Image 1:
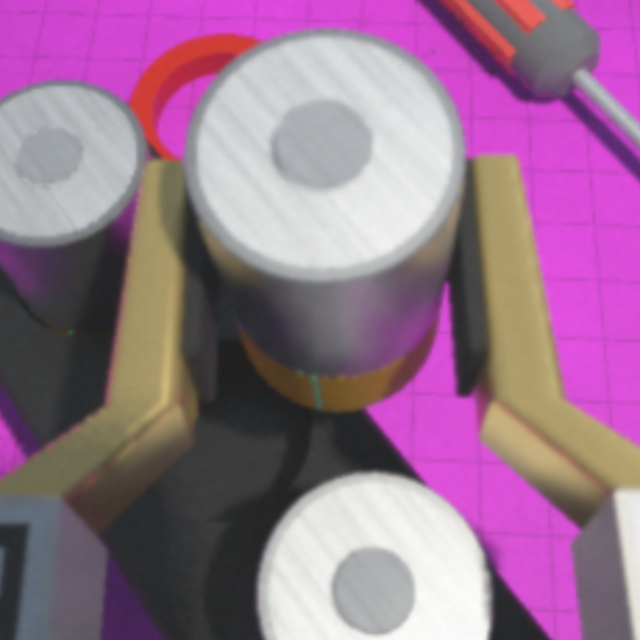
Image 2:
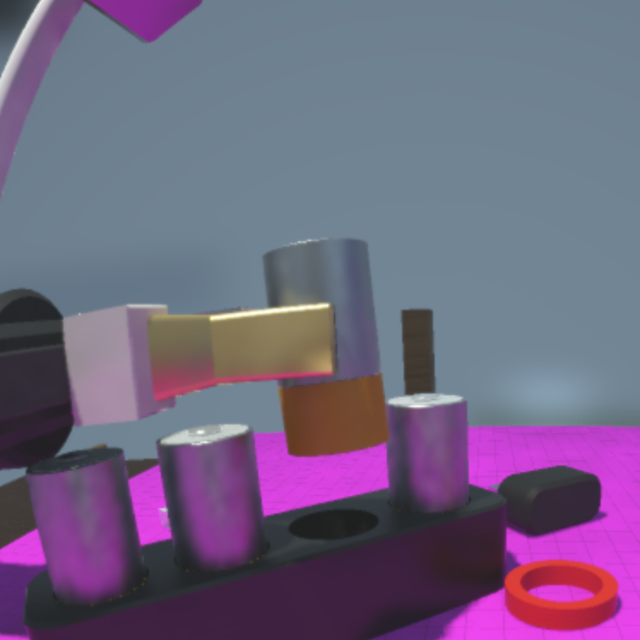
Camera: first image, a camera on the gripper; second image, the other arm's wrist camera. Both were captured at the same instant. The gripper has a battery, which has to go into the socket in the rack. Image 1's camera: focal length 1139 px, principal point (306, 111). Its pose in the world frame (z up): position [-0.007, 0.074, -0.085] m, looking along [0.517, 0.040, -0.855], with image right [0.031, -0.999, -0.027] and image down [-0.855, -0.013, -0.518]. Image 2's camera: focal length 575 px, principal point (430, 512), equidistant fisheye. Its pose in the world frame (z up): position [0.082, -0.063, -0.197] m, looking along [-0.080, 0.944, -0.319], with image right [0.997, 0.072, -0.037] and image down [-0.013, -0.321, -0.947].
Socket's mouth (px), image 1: (220, 427)
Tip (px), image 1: (338, 311)
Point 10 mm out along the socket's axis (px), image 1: (213, 407)
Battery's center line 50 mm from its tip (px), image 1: (323, 146)
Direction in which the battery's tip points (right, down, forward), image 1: [0.05, 0.46, 0.89]
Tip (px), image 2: (338, 446)
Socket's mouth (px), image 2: (333, 523)
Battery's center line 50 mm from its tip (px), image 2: (314, 249)
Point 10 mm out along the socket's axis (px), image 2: (330, 491)
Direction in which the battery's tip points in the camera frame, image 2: [0.10, 0.95, 0.29]
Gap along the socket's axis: 26.9 mm
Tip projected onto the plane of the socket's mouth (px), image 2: (347, 545)
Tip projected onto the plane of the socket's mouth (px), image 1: (339, 377)

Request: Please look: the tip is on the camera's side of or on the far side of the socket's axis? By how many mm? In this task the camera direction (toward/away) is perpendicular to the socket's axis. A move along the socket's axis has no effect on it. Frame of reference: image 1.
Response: Far side, 4.4 mm

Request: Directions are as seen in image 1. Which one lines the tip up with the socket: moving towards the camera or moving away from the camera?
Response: Towards

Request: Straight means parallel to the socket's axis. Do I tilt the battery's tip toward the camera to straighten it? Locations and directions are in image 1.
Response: Yes.

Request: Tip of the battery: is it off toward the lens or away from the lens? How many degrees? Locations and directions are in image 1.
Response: Away from the lens, 4°

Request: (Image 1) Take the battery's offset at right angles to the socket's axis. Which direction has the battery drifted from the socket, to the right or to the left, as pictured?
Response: It has drifted to the right.

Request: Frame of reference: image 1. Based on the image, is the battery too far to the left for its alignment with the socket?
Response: No

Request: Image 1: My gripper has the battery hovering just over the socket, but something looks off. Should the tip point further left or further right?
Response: Further left.

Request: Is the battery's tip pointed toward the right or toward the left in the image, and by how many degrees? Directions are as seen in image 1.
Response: Toward the right, 2°

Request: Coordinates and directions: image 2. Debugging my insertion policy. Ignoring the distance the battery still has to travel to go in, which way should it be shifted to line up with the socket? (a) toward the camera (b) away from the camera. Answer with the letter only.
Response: b
